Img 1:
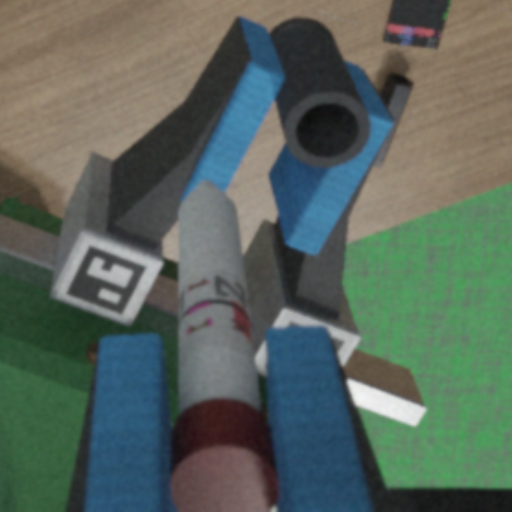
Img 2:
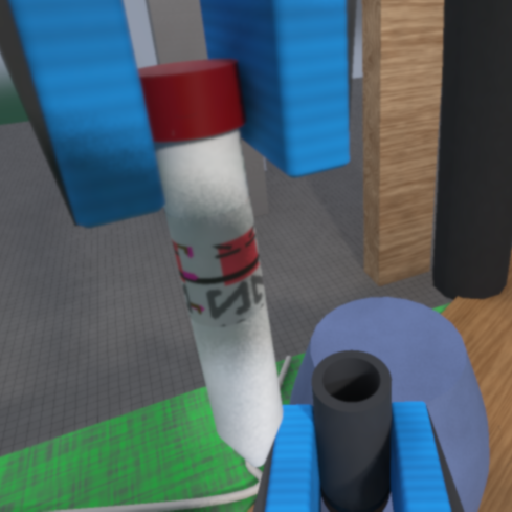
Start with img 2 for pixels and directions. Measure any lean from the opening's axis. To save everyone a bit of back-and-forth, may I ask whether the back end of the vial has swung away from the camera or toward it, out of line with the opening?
Away
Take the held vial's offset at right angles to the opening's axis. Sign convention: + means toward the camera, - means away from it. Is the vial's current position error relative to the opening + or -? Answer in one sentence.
The error is +.
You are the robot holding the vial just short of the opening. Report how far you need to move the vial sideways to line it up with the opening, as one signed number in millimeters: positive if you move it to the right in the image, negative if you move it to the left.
+17 mm
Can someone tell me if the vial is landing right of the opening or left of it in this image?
It's landing left of it.
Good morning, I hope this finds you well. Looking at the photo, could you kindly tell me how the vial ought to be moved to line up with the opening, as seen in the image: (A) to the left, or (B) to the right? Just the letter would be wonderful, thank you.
B
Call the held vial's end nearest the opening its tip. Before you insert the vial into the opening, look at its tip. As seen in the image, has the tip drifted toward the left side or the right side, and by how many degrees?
The right side, 2 degrees
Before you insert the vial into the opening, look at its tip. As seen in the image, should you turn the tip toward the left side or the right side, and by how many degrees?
The left side, 2 degrees
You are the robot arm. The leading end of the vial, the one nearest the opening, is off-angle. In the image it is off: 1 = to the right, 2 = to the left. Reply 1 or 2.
1
